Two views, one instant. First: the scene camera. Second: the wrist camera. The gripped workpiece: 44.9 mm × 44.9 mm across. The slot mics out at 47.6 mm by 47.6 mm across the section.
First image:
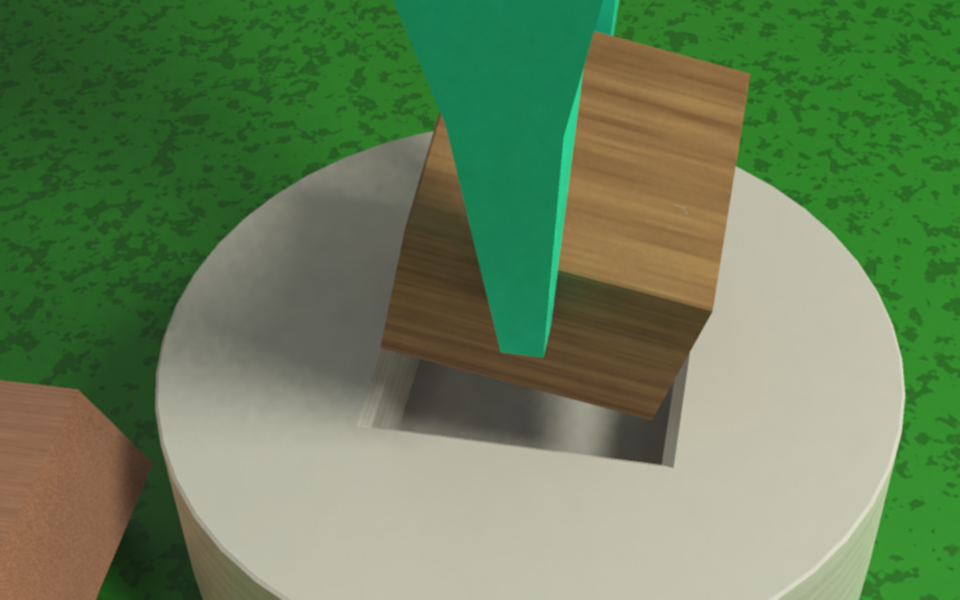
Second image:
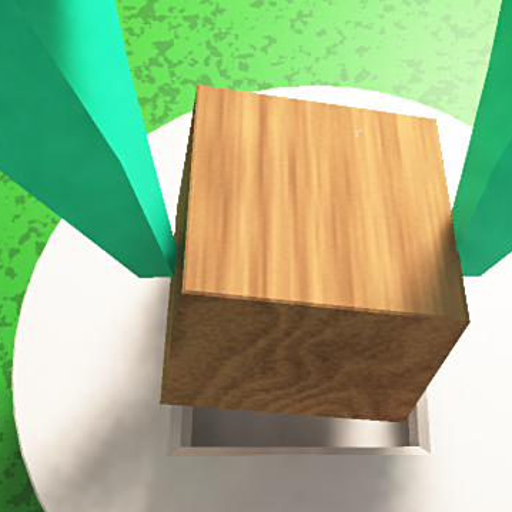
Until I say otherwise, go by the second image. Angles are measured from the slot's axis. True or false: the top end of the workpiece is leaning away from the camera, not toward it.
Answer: True
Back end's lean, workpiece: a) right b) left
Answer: a
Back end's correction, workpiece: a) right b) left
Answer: b
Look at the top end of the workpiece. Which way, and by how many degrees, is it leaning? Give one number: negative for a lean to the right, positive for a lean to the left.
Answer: -13.5°
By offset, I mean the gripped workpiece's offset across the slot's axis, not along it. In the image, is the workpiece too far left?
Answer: Yes
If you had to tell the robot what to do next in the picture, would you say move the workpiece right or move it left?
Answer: I'd say move it right.
